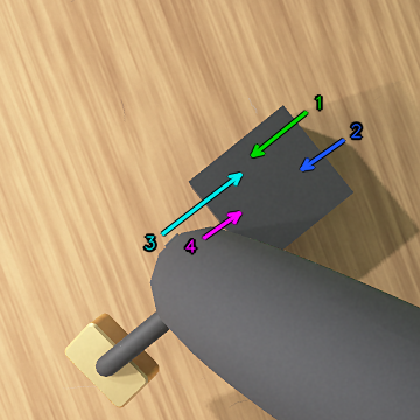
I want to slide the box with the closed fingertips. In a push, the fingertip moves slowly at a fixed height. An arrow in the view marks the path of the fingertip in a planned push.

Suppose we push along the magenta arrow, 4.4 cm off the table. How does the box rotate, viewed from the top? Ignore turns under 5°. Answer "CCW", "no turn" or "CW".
no turn
